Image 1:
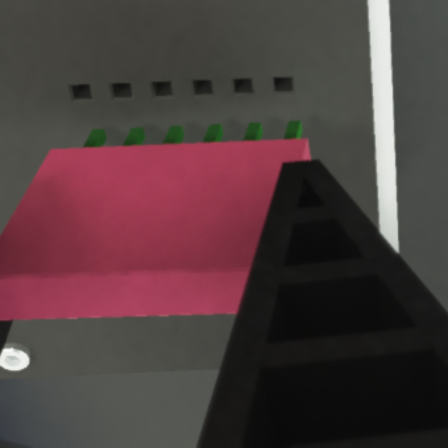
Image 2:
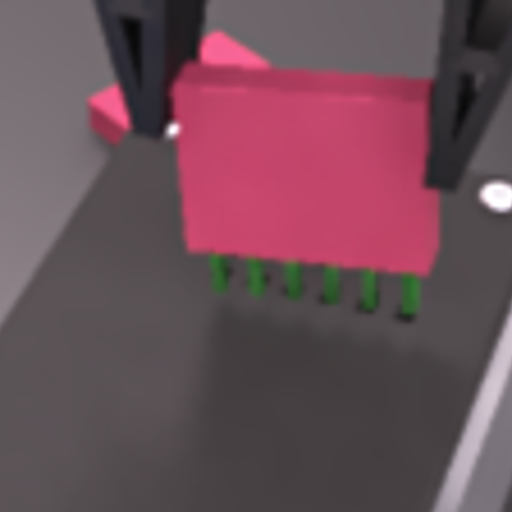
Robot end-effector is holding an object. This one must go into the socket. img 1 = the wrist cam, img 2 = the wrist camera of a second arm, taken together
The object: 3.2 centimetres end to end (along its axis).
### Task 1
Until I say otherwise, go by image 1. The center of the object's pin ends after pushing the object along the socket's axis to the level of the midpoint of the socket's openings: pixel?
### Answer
(199, 115)

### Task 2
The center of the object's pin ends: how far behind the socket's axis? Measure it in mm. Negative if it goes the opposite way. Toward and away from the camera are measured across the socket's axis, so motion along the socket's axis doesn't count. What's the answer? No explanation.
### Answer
3.7

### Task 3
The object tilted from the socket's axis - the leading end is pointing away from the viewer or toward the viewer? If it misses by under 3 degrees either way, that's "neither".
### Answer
Away

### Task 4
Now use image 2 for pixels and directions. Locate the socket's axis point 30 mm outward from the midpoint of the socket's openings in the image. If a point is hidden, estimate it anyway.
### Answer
(316, 109)

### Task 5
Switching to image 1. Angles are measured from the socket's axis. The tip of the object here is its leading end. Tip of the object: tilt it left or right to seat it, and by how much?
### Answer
Left by 7°

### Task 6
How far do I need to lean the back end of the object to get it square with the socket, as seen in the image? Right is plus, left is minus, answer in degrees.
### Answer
7°

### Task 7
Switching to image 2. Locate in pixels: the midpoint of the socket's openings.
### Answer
(312, 292)

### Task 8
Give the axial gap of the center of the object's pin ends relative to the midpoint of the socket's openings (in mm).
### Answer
2.9

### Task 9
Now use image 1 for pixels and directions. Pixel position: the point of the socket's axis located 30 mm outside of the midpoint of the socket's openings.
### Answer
(148, 255)

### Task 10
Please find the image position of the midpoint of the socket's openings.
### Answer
(182, 89)

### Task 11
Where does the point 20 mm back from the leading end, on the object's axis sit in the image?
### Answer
(157, 225)

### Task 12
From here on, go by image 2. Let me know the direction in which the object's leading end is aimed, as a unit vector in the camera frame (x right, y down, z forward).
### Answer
[0.11, 0.81, 0.58]

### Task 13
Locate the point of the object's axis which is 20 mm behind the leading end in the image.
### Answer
(307, 166)

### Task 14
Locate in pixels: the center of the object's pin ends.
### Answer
(314, 299)

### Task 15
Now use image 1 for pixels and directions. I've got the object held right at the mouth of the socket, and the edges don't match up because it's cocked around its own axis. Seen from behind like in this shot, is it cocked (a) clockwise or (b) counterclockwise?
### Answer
b

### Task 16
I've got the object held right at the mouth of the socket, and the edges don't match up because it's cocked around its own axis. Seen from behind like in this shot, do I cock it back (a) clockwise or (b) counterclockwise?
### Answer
a

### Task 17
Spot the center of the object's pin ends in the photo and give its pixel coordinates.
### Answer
(196, 130)

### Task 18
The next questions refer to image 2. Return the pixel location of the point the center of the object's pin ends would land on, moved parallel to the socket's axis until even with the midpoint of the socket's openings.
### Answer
(313, 316)
